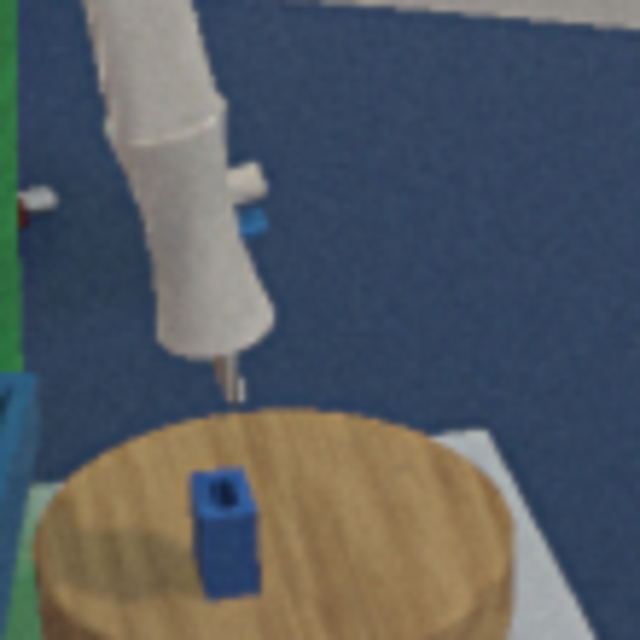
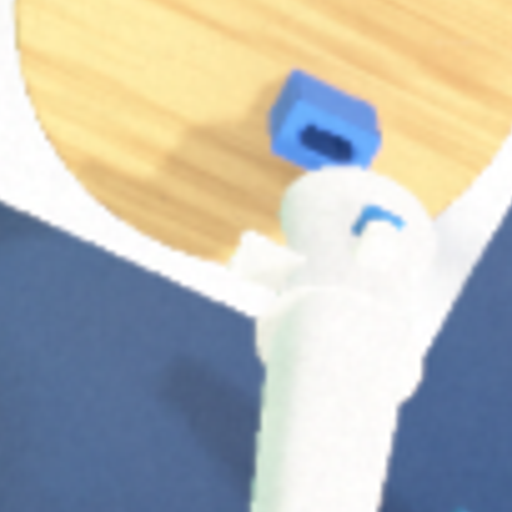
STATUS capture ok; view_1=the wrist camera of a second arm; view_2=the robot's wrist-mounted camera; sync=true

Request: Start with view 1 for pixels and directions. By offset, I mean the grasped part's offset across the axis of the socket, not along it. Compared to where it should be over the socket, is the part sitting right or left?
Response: right
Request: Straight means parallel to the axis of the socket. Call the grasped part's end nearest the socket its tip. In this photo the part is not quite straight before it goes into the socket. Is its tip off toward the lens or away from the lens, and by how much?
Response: Toward the lens, 2°
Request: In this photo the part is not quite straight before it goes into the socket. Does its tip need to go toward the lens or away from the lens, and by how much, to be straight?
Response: Away from the lens, 2°
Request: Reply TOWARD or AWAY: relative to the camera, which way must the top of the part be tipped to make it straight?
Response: TOWARD
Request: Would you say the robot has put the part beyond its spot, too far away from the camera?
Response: No
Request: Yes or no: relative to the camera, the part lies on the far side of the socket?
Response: No
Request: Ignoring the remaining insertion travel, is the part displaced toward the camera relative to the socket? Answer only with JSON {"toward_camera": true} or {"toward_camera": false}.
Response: {"toward_camera": true}
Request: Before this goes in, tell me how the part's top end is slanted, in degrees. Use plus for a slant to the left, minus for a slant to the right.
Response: +10°
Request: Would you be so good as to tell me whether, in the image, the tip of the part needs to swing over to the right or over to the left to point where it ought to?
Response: It needs to swing 10° over to the left.
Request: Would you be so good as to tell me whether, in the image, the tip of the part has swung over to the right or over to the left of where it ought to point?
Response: It has swung 10° over to the right.
